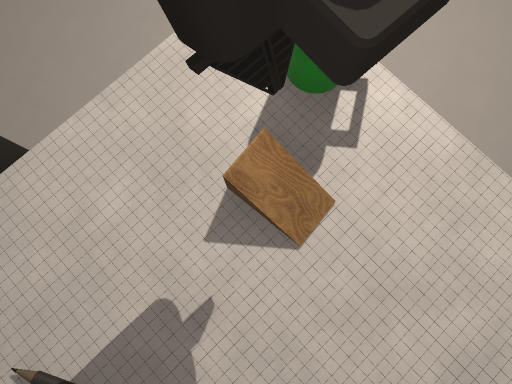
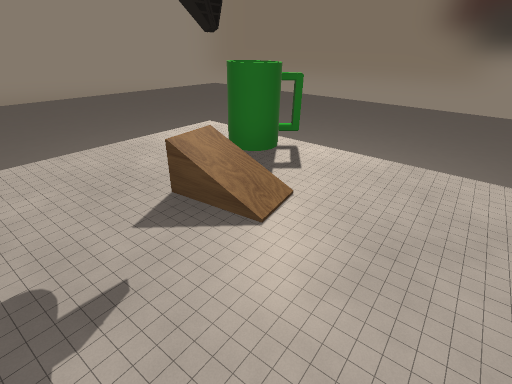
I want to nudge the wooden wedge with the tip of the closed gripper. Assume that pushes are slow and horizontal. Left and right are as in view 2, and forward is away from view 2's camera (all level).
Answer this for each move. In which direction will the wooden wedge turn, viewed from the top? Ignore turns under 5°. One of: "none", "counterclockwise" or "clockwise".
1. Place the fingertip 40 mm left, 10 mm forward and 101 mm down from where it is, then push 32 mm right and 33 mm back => none
